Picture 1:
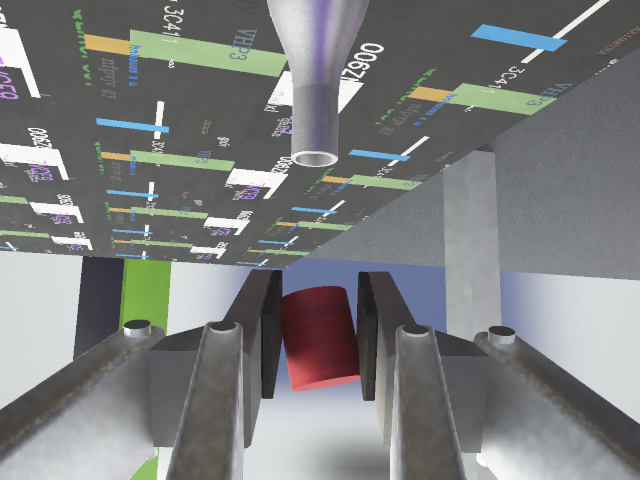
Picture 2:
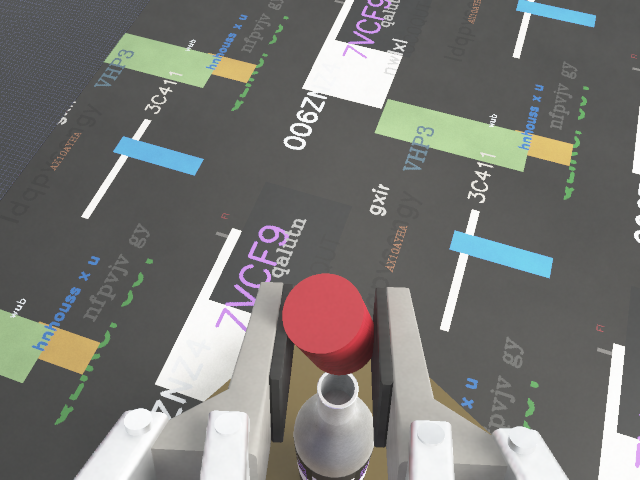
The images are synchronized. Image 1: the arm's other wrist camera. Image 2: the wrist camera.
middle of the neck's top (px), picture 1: (314, 159)
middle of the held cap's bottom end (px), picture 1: (311, 296)
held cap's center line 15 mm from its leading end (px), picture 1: (323, 358)
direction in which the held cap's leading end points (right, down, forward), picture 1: [-0.19, -0.93, 0.32]
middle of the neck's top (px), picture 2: (337, 388)
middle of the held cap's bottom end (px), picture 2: (341, 339)
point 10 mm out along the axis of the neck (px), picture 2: (338, 376)
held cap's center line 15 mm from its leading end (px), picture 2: (328, 320)
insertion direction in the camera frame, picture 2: [0.00, 0.52, 0.86]
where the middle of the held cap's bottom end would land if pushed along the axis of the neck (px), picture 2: (337, 385)
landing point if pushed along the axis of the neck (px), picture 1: (314, 160)

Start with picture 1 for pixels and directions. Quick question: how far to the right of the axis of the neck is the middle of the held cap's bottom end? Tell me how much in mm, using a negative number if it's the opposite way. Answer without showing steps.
0.0

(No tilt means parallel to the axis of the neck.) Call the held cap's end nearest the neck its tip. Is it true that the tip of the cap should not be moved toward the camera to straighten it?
No

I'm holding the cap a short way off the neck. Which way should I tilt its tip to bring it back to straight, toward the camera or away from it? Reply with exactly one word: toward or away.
toward

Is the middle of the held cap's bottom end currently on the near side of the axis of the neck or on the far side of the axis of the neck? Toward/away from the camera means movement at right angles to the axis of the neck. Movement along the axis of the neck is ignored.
far side

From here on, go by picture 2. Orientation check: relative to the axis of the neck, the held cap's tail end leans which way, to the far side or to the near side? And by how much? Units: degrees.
8 deg to the near side

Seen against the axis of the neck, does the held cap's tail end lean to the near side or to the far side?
near side
